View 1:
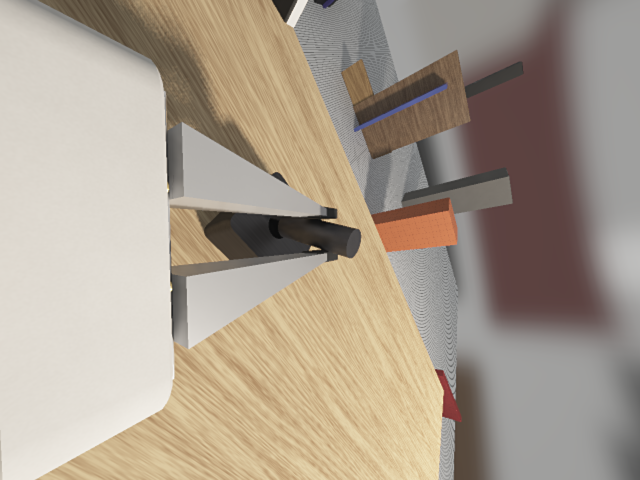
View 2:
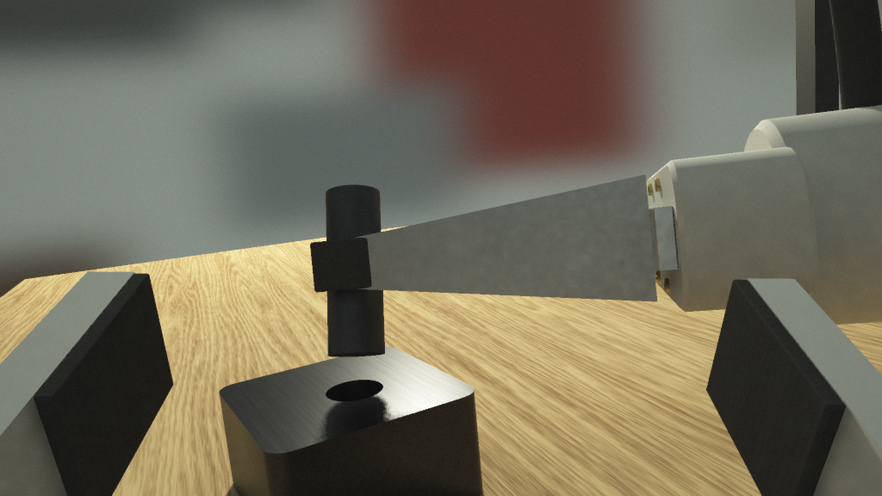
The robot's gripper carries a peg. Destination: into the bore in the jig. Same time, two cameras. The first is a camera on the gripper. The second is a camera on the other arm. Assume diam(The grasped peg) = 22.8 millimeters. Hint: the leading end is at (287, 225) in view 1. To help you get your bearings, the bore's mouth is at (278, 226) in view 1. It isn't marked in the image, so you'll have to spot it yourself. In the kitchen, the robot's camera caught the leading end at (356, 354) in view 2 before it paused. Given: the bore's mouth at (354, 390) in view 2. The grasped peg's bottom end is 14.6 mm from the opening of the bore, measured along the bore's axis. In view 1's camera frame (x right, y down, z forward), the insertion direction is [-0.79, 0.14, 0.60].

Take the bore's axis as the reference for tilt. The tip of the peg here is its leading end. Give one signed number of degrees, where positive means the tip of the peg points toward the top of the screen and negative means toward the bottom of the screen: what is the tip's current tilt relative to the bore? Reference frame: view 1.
22
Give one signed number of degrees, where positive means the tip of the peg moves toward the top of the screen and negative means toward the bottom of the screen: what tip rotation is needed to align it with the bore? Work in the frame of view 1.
-22
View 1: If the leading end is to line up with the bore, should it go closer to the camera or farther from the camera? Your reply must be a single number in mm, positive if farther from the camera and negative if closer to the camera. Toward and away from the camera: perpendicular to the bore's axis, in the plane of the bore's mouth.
2
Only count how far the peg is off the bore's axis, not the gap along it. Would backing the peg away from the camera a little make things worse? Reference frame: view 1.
No
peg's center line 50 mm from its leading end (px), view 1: (333, 238)
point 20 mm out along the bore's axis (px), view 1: (293, 222)
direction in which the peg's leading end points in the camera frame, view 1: [-0.81, -0.24, 0.54]
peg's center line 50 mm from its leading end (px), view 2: (353, 234)
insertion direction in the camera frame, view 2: [0.09, 0.98, 0.16]
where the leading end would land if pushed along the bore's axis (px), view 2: (360, 389)
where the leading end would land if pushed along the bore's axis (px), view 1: (276, 227)
